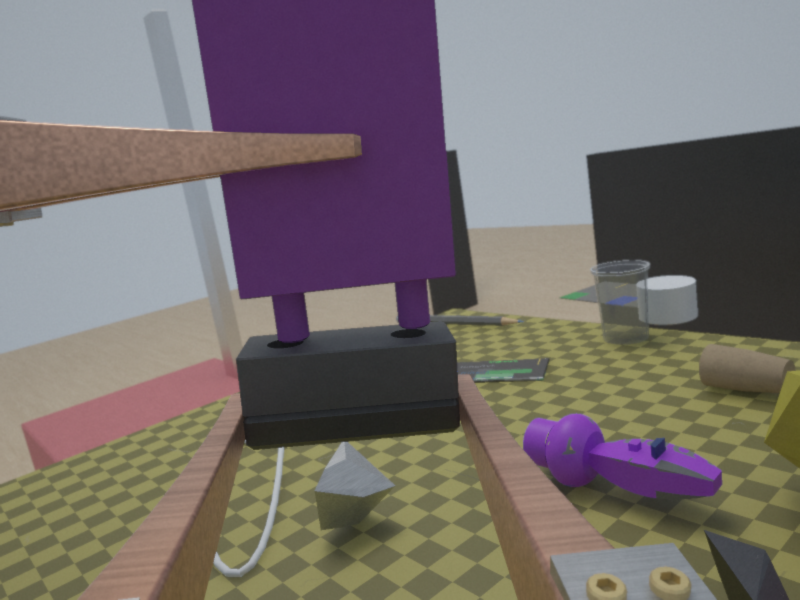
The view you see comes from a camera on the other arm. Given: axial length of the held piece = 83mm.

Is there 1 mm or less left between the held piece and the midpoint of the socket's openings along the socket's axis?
yes

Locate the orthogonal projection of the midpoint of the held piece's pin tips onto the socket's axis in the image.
[346, 335]

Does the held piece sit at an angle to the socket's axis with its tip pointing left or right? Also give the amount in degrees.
right, 2 degrees

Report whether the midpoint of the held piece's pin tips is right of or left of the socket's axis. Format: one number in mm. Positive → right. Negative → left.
+2.0

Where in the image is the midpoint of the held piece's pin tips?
[354, 331]

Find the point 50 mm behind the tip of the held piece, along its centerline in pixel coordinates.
[331, 132]

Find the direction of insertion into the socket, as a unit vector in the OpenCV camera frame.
[0.06, 0.98, 0.20]

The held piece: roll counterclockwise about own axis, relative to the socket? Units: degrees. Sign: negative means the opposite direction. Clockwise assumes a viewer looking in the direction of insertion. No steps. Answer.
0

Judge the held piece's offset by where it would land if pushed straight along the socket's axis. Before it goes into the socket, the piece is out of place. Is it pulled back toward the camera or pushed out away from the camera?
Pushed out

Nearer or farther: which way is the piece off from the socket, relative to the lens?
Farther

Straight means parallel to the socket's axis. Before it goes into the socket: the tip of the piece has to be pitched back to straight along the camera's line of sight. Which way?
Toward the lens

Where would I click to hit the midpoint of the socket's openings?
[347, 338]

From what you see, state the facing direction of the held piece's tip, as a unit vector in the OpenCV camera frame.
[0.09, 0.96, 0.24]

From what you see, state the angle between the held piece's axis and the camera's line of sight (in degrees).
73 degrees
